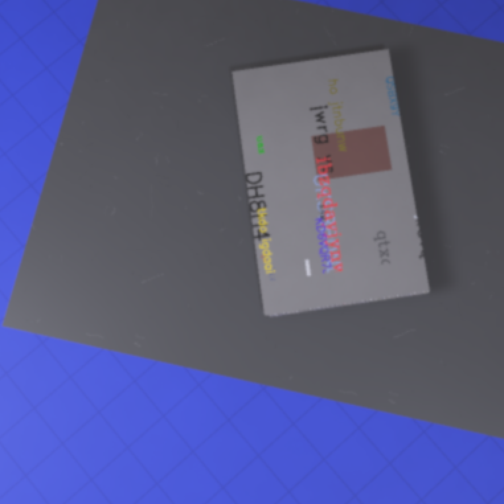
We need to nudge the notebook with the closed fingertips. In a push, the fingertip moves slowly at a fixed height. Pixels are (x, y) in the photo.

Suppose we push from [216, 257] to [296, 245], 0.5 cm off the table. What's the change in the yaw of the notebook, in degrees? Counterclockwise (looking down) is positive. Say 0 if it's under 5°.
12

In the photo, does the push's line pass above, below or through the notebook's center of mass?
Below it

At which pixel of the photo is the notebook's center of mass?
[328, 181]

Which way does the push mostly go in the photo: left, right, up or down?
right
